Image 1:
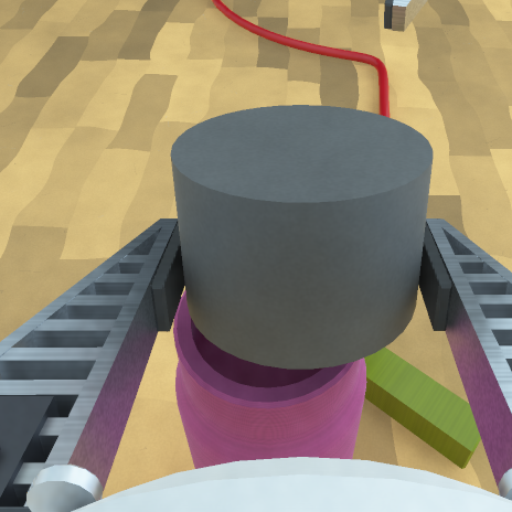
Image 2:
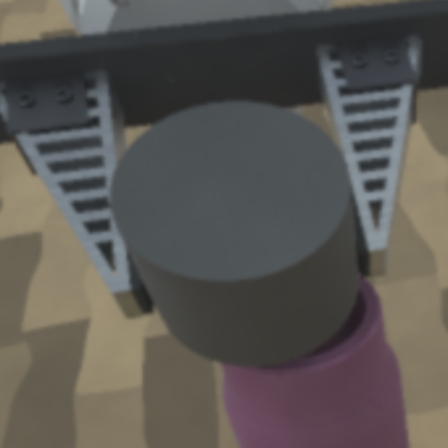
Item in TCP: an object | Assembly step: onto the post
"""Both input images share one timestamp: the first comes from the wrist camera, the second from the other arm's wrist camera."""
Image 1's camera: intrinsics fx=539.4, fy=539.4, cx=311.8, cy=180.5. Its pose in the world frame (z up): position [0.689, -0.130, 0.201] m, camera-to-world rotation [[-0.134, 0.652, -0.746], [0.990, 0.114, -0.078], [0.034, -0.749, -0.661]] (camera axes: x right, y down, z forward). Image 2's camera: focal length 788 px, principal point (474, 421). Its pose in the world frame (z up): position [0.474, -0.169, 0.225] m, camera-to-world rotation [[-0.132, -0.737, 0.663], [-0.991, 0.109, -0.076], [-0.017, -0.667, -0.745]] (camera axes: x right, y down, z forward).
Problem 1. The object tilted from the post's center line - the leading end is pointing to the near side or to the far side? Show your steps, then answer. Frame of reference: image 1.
If it were straight, the object would be seen about 37° from end-on
It's seen about 54° from end-on
Its rear end leans 54 - 37 = 17° to the far side, so its leading end points to the near side
Final answer: Near side

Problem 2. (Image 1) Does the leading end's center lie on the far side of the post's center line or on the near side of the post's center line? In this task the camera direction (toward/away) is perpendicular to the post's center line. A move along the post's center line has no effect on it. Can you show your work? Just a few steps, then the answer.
Image 1: leading end at (302, 286), post at (270, 313)
Image 2: leading end at (258, 281), post at (296, 312)
Let g be the gap along the axis, d the offset away from image 1's camera, and s the offset to the right in image 1
s ≈ 6.5 mm
In image 1 it looks 4.9 mm out along the axis: 0.57 g + 0.82 d - 0.04 s = 4.9
In image 2 it looks 8.3 mm out along the axis: 0.78 g - 0.63 d = 8.3
Solving: g = 10.1 mm, d = -0.7 mm
Final answer: Near side

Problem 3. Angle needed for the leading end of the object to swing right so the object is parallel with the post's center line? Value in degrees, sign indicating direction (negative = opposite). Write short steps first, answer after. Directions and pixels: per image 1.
Leading end at (302, 286)
30 mm back along its center line: (302, 147)
If it were straight, that would be at (306, 172)
The difference has a component of 2.4 px left
At about 5.9 px/mm, that's 2.4 / 5.9 = 0.4 mm
Its rear end leans asin(0.4 / 30) = 1° that way, so its leading end points right
Final answer: -1
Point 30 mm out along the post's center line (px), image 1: (267, 213)
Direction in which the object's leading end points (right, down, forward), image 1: [-0.01, 0.90, 0.43]
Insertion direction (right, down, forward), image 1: [-0.03, 0.75, 0.66]
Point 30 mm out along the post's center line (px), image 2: (269, 201)
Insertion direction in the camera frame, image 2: [0.02, 0.67, 0.74]
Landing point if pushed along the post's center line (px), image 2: (267, 315)
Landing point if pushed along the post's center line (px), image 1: (301, 316)
